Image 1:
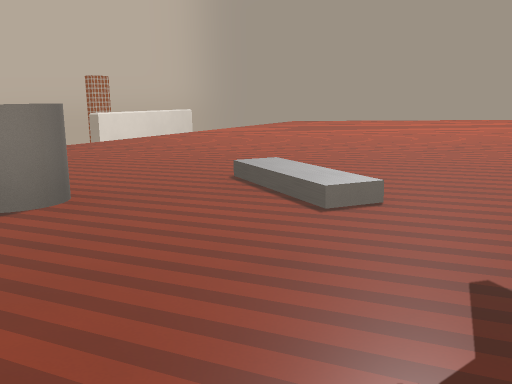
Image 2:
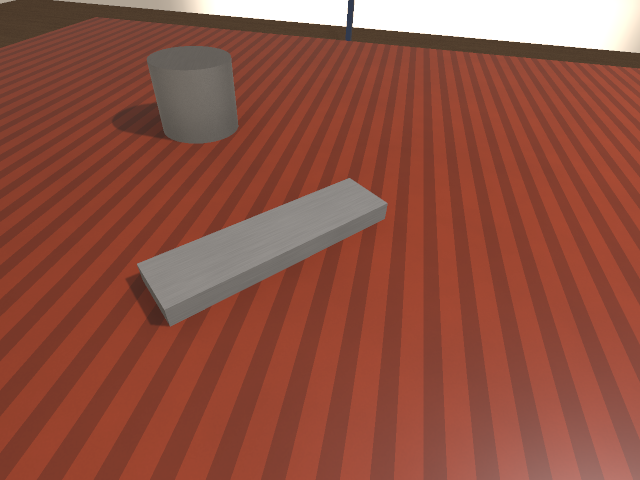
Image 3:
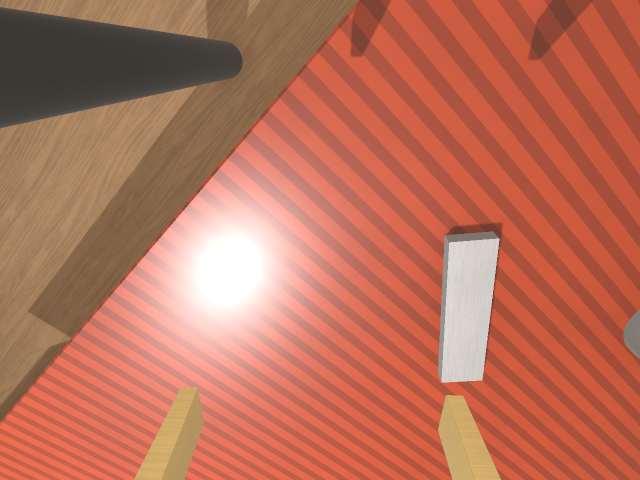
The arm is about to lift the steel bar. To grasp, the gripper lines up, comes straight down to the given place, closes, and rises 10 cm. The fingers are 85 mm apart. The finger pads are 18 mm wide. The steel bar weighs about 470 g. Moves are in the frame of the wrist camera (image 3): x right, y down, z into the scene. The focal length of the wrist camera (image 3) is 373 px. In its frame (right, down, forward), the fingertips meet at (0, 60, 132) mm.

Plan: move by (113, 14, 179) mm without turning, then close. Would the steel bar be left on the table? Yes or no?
No

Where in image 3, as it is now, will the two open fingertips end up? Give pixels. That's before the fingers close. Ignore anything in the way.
(404, 326) and (507, 329)

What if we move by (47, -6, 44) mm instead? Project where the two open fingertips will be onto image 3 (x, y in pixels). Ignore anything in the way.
(330, 352) and (512, 357)

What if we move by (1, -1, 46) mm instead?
(233, 361) and (411, 367)
